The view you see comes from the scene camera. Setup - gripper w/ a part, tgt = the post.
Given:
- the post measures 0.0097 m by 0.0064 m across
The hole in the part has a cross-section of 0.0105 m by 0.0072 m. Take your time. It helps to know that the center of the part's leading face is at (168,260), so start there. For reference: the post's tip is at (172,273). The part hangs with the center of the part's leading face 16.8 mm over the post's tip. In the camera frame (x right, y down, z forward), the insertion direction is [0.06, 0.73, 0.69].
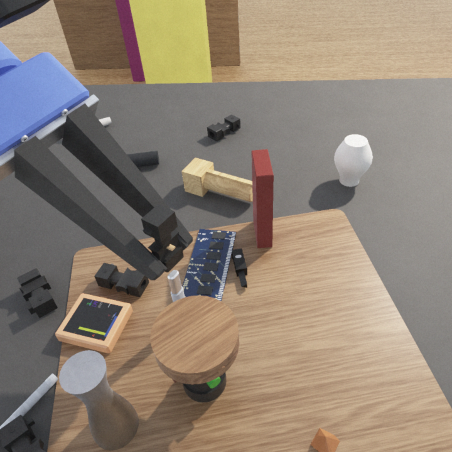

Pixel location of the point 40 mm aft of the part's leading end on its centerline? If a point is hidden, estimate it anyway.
(159,220)
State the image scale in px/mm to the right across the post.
1.3
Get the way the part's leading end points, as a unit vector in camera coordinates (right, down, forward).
[0.05, 0.73, 0.68]
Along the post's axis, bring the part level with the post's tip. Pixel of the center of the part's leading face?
(171,275)
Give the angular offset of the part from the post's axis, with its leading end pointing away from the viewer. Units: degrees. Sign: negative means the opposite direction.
0
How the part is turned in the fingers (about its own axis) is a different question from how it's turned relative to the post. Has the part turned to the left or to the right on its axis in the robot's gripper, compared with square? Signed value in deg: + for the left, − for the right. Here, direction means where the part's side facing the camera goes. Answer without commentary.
-1
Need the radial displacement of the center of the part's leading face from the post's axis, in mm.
1.7 mm
